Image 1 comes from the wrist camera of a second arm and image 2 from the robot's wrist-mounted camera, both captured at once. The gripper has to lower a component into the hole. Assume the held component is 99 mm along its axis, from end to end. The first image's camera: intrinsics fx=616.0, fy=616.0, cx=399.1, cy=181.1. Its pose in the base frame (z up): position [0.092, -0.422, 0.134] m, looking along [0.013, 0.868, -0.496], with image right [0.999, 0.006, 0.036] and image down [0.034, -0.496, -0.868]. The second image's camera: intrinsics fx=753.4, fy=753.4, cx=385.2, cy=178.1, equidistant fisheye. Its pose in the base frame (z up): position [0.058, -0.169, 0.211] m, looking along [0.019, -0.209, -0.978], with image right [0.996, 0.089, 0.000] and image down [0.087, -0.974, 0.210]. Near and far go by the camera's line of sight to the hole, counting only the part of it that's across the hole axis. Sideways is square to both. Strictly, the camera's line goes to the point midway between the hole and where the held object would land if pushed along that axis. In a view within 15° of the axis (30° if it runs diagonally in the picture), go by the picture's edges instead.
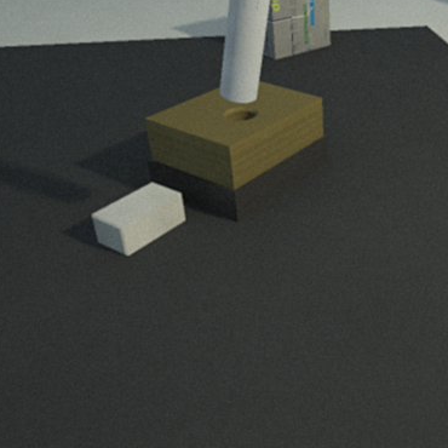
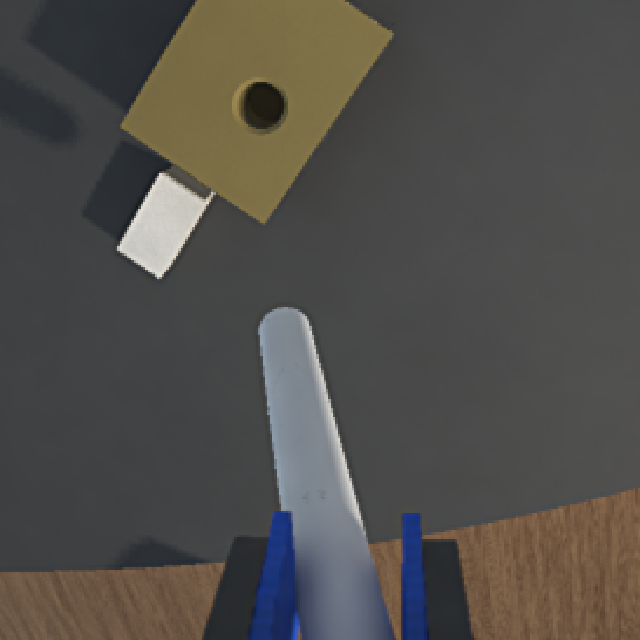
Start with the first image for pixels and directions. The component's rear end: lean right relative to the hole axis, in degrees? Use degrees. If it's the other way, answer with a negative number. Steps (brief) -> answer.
Tip at [238, 94]
20 mm back along its center line: [245, 35]
If it were straight, that would be at [232, 32]
The difference has a component of 12.9 px right
At about 3.41 px/mm, that's 12.9 / 3.41 = 3.8 mm
Its rear end leans asin(3.8 / 20) = 11° that way, so its tip points left
So: 11
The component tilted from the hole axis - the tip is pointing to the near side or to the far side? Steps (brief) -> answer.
Tip at [238, 94]
20 mm back along its center line: [245, 35]
If it were straight, that would be at [232, 32]
The difference has a component of 1.8 px to the near side
At about 0.96 px/mm, that's 1.8 / 0.96 = 1.9 mm
Its rear end leans asin(1.9 / 20) = 5° that way, so its tip points to the far side
So: Far side
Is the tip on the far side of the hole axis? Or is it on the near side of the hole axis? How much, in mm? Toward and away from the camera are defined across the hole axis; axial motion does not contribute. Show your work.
Tip at [238, 94], hole at [240, 113]
Gap along the axis ≈ 26.9 mm
Pushed straight in, it lands at [245, 168]
Its miss has a component of 54.7 px to the near side
Scale that way ≈ 1.16 px/mm
Offset = 54.7 / 1.16 = 47.2 mm
So: Near side, 47.2 mm
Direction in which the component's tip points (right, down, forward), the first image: [-0.24, 0.82, 0.52]
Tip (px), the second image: [284, 330]
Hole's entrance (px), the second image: [260, 106]
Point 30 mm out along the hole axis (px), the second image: [236, 123]
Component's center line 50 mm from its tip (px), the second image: [310, 466]
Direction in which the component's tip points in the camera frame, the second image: [-0.20, -0.26, 0.94]
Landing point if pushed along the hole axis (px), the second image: [298, 288]
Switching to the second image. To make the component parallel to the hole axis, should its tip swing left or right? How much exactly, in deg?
Right, 12°
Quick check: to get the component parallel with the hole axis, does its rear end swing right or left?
Left
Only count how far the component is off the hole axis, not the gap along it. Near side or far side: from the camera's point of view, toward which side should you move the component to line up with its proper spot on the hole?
Near side
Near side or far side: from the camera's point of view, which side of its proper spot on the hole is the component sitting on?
Far side
